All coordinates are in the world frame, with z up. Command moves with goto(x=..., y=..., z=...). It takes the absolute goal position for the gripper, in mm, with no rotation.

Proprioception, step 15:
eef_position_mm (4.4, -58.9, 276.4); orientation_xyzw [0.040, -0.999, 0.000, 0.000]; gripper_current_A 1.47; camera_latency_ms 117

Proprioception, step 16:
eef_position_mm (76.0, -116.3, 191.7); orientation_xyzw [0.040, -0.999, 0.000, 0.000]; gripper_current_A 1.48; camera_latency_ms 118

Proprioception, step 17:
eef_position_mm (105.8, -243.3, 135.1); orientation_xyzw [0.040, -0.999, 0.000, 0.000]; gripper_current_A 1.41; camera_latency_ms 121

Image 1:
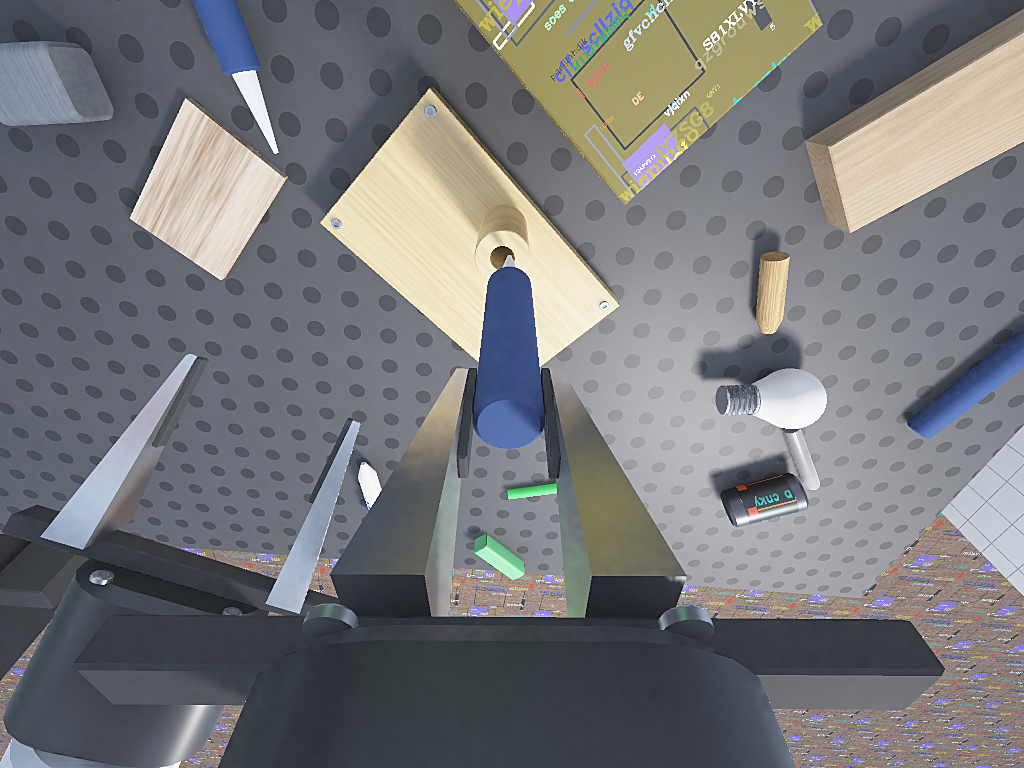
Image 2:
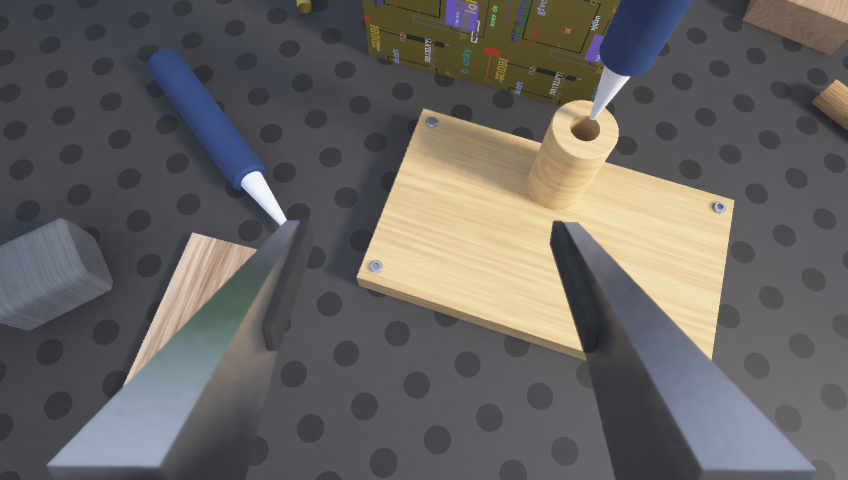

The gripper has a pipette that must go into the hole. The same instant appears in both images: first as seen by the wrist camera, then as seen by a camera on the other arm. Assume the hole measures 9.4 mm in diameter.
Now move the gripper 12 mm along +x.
goto(x=117.8, y=-243.3, z=135.1)
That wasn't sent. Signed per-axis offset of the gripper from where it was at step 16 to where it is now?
(29.8, -127.0, -56.6)
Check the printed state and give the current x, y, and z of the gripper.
(105.8, -243.3, 135.1)
